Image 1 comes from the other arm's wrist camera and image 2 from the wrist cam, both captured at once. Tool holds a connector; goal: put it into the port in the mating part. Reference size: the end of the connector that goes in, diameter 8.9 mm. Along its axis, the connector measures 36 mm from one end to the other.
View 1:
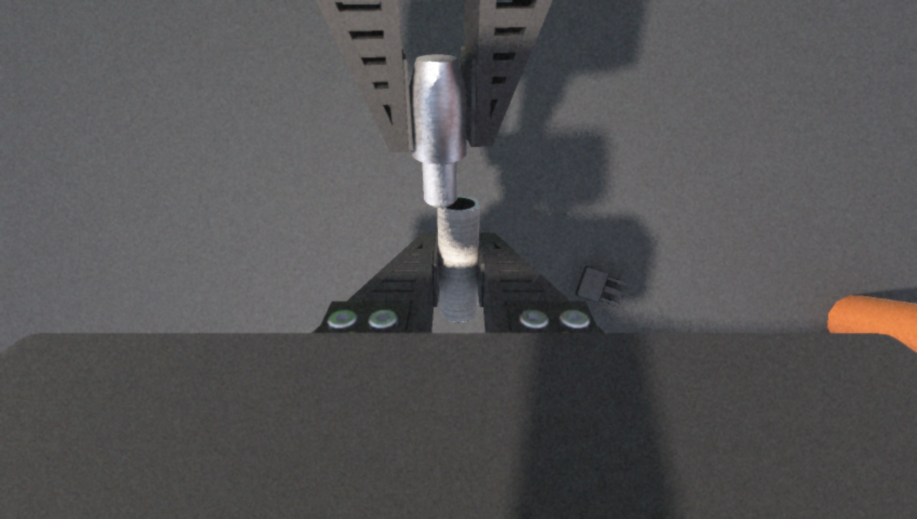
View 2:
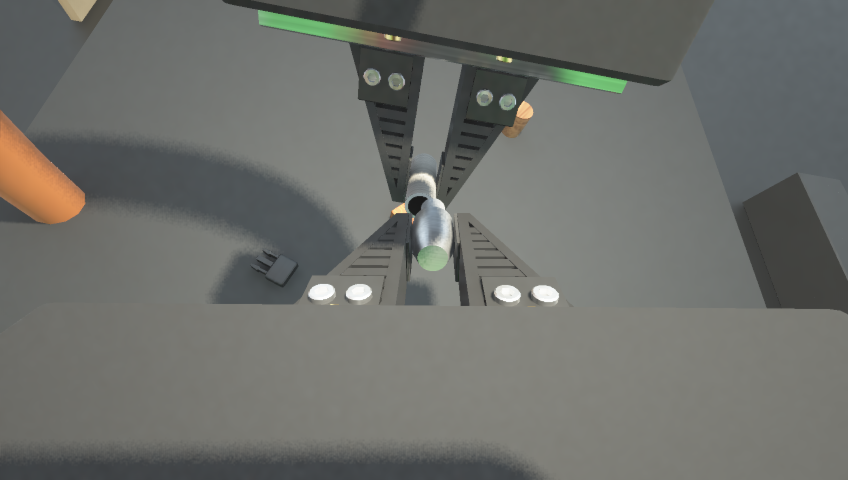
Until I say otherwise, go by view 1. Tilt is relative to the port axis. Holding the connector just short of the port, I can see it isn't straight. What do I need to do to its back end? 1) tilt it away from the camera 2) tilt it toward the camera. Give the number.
1
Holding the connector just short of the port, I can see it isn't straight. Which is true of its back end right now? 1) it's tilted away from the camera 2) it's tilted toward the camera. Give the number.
2
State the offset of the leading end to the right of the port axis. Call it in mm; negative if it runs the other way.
-4.9
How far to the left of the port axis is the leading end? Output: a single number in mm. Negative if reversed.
4.9
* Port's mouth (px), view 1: [458, 203]
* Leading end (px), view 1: [440, 202]
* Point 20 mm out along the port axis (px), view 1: [458, 128]
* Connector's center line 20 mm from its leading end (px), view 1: [438, 129]
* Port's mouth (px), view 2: [420, 206]
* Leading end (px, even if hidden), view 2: [432, 207]
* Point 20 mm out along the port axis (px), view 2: [417, 237]
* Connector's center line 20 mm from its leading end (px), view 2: [432, 233]
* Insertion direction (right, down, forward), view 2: [0.04, -0.58, 0.81]
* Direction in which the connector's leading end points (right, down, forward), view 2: [0.02, -0.49, 0.87]
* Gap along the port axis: 0.7 mm
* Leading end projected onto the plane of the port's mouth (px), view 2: [433, 206]
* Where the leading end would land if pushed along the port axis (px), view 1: [440, 204]
